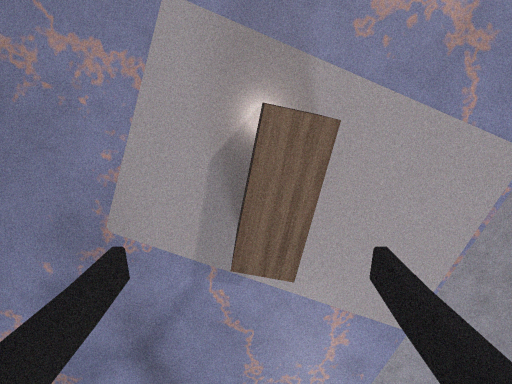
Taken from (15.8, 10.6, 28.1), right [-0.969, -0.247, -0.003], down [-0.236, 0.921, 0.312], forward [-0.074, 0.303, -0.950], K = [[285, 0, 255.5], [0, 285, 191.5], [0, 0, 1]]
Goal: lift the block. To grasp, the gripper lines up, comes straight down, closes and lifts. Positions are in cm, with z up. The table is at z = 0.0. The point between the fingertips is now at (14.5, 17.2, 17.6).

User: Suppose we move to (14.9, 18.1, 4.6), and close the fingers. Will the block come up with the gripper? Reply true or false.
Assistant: false
